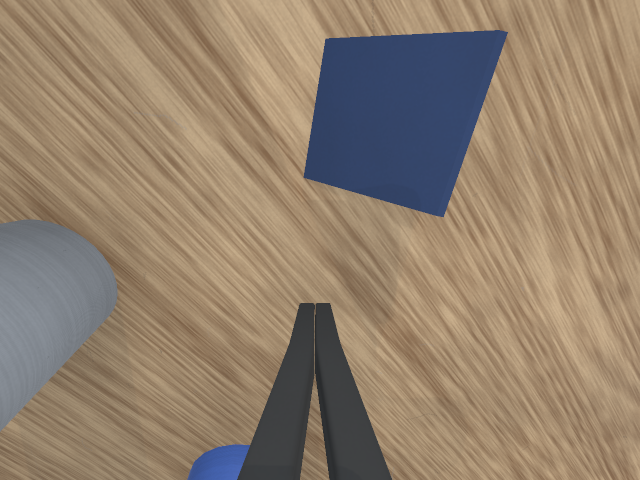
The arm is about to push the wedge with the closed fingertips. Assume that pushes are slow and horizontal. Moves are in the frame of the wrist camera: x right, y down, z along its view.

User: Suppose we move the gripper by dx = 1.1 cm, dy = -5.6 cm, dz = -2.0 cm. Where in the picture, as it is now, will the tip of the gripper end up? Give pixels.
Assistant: (349, 160)

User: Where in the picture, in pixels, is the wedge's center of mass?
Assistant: (393, 127)

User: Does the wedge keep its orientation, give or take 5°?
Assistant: No
